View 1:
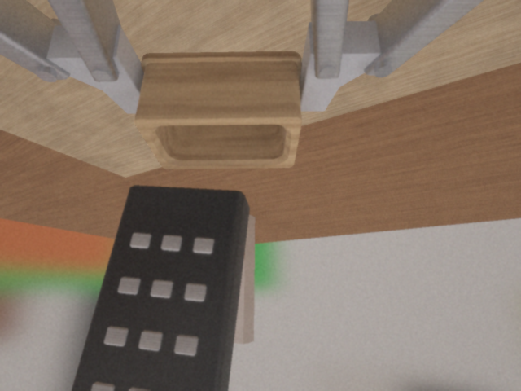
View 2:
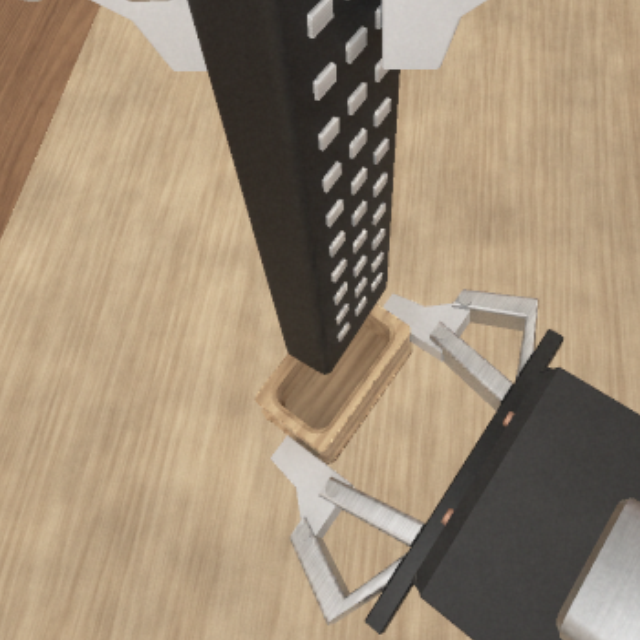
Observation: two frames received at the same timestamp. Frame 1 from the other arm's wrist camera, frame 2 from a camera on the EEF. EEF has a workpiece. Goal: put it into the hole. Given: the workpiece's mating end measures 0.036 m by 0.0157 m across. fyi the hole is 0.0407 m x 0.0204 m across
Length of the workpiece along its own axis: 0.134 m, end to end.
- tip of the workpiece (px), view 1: (192, 196)
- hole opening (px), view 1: (223, 147)
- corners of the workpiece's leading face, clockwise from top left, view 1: (131, 184), (241, 190), (248, 206), (151, 200)
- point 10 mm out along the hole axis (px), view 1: (221, 174)
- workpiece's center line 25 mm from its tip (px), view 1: (176, 276)
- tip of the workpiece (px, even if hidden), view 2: (338, 317)
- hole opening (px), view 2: (334, 362)
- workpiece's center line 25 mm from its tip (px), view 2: (335, 280)
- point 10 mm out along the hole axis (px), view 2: (331, 355)
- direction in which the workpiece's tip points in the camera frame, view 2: [0.00, 0.51, 0.86]
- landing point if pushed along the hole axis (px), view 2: (341, 331)
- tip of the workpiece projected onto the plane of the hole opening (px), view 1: (196, 155)
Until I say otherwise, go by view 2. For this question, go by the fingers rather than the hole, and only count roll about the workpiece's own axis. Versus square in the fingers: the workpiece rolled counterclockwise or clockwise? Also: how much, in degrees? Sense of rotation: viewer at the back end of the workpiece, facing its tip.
30° clockwise
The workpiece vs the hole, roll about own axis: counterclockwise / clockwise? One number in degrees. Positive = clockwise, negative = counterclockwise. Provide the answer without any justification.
-5
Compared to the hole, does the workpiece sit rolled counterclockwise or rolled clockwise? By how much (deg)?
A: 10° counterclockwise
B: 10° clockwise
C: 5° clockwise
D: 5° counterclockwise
D
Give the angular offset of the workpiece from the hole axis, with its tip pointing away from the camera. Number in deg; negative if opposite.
-6
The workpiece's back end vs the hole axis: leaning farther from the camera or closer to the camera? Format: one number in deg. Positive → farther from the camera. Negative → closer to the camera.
6
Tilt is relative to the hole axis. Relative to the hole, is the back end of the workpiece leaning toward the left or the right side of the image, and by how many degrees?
Toward the right side, 3 degrees
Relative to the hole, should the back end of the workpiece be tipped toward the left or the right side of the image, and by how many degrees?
Toward the left side, 3 degrees
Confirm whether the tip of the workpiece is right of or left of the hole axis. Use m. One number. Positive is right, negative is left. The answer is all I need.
0.0048
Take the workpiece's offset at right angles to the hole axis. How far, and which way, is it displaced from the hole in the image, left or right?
4.8 mm right
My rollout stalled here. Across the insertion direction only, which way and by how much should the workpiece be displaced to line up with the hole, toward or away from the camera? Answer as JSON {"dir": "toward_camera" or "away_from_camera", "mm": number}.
{"dir": "toward_camera", "mm": 9.5}
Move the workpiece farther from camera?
No
